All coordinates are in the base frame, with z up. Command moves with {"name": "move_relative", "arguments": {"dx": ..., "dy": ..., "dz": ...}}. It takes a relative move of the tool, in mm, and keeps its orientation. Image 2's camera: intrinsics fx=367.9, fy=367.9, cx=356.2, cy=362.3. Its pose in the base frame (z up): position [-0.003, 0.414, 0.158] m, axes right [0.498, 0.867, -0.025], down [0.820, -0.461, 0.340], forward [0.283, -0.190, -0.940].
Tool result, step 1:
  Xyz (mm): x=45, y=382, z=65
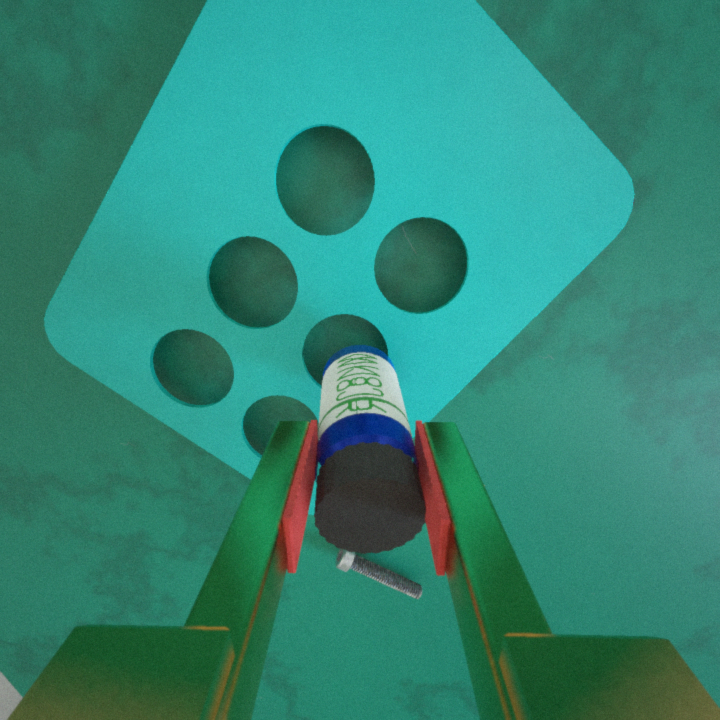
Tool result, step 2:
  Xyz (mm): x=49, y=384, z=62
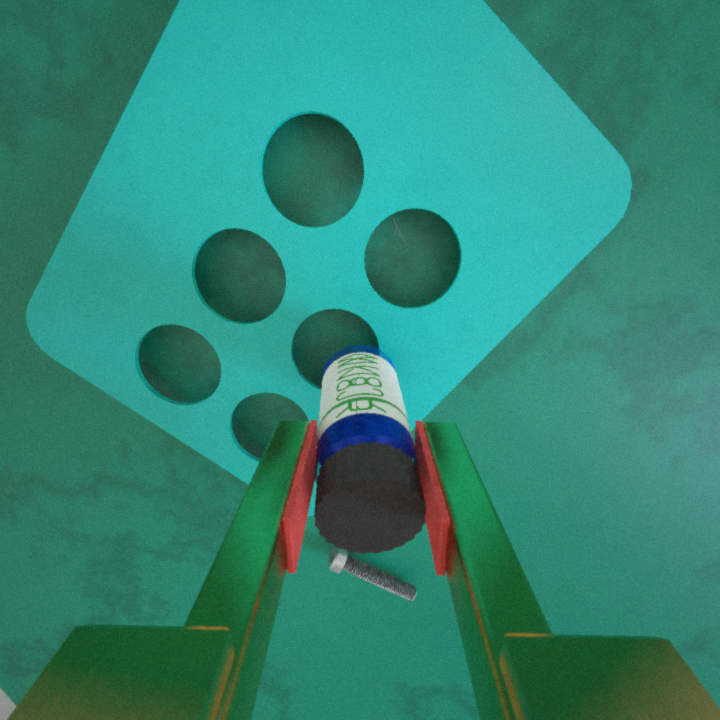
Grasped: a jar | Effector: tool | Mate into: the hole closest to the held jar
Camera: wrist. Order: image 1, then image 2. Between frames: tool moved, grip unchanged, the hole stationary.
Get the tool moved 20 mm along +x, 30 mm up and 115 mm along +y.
{"name": "move_relative", "arguments": {"dx": 20, "dy": 115, "dz": 30}}
